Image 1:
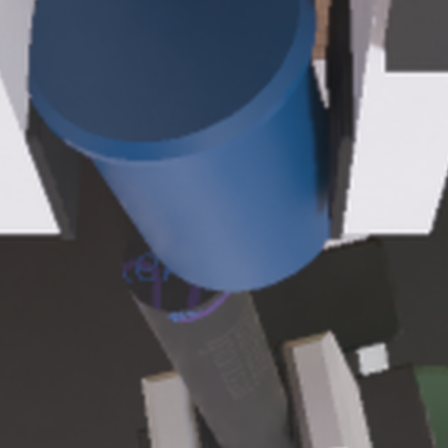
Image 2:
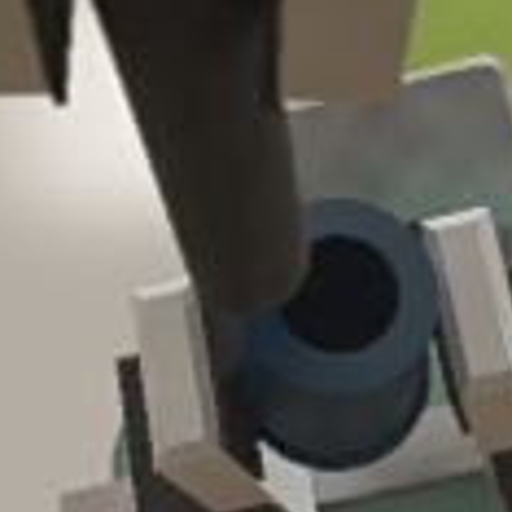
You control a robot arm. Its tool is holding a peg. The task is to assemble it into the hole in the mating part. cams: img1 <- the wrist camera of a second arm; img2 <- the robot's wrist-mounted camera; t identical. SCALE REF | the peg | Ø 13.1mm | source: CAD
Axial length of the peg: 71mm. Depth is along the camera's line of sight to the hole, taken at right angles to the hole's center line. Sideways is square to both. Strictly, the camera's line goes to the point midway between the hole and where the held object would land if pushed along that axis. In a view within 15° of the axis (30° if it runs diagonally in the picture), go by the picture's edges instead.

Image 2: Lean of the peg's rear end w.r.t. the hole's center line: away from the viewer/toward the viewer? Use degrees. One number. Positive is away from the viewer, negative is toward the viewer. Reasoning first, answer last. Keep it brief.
Tip at (247, 256)
50 mm back along its center line: (190, 32)
If it were straight, that would be at (230, 33)
The difference has a component of 1.1 px away from the viewer
At about 11.59 px/mm, that's 1.1 / 11.59 = 0.1 mm
Its rear end leans asin(0.1 / 50) = 0° that way
Final answer: 0
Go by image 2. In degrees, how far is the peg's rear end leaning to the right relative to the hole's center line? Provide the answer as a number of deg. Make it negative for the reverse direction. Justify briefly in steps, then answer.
Tip at (247, 256)
50 mm back along its center line: (190, 32)
If it were straight, that would be at (230, 33)
The difference has a component of 40.4 px to the left
At about 12.94 px/mm, that's 40.4 / 12.94 = 3.1 mm
Its rear end leans asin(3.1 / 50) = 4° that way, so its tip points to the right
Final answer: -4
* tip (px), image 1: (177, 259)
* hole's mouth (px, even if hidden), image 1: (240, 194)
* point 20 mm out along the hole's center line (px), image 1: (274, 267)
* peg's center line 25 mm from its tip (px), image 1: (213, 336)
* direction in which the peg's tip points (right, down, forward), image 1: [-0.12, -0.43, -0.89]
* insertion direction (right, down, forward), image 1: [-0.18, -0.41, -0.89]
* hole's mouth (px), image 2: (338, 293)
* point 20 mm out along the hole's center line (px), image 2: (343, 228)
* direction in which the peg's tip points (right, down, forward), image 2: [0.07, 0.42, 0.91]
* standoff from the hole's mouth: 9.9 mm
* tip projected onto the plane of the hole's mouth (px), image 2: (249, 286)
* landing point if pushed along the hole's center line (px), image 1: (154, 222)
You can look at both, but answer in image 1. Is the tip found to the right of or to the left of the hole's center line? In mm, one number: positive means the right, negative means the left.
-9.6
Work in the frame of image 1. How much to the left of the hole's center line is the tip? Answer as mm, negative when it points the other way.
9.6
